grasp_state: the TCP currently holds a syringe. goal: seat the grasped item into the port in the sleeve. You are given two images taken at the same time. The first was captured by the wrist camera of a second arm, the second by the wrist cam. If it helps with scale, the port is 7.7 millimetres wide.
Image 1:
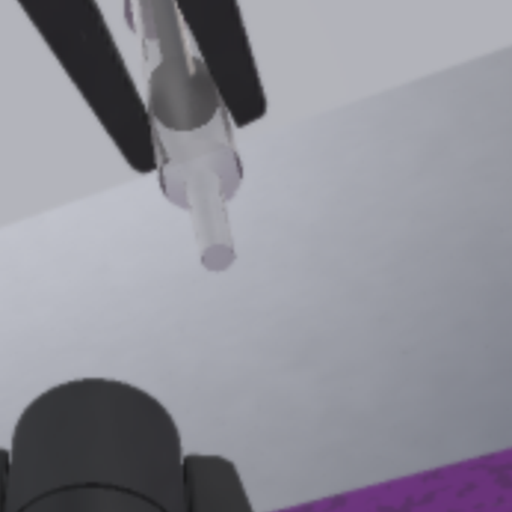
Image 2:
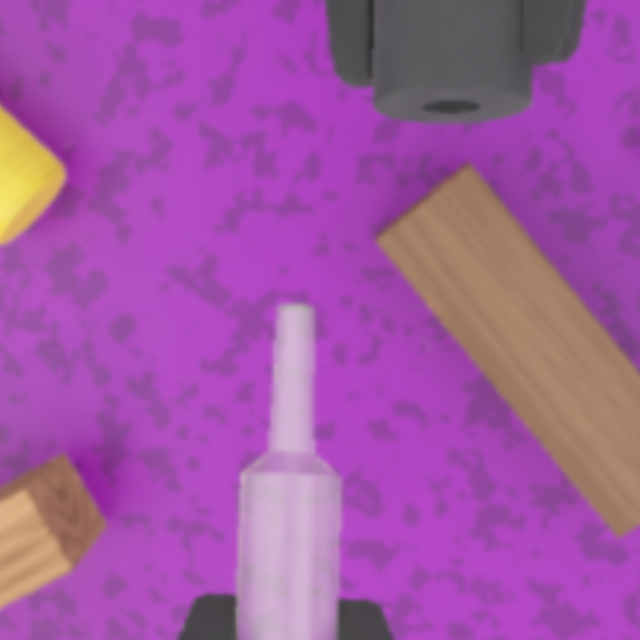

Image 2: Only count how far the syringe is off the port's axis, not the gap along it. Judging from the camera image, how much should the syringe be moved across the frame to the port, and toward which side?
19.9 mm toward the right

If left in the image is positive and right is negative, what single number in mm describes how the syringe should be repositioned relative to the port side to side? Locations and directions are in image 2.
-19.9 mm

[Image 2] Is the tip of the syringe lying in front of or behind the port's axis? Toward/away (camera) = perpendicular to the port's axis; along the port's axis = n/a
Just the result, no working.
in front

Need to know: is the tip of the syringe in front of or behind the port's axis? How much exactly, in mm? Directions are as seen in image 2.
in front, 3.7 mm

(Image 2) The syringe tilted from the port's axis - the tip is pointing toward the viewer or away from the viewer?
away
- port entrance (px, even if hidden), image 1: (96, 447)
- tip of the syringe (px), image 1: (218, 257)
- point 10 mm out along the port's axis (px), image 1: (97, 400)
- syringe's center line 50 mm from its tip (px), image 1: (182, 91)
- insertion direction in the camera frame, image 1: [-0.06, 0.43, -0.90]
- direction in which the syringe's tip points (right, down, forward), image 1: [-0.01, 0.52, -0.85]
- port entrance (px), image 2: (451, 107)
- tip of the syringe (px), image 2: (295, 308)
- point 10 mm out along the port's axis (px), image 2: (449, 181)
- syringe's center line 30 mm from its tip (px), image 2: (289, 538)
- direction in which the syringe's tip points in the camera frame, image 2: [0.04, -0.99, 0.16]
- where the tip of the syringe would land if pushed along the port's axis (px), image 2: (300, 101)
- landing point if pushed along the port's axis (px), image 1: (235, 369)

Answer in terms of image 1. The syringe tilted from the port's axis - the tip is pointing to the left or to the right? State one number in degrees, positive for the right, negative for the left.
3

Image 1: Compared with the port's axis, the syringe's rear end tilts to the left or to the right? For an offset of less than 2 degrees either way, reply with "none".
left
